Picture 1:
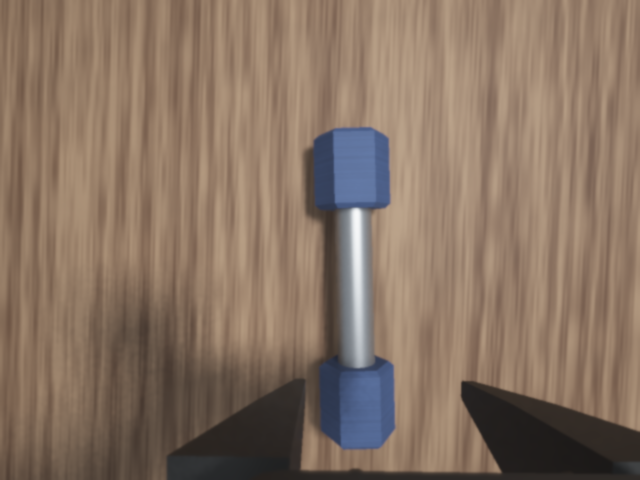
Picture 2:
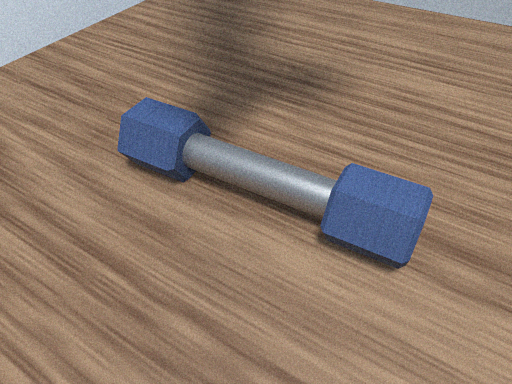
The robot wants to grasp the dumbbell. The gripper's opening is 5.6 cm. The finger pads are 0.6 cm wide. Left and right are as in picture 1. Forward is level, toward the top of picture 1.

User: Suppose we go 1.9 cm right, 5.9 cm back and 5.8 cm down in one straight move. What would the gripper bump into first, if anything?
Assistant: Nothing
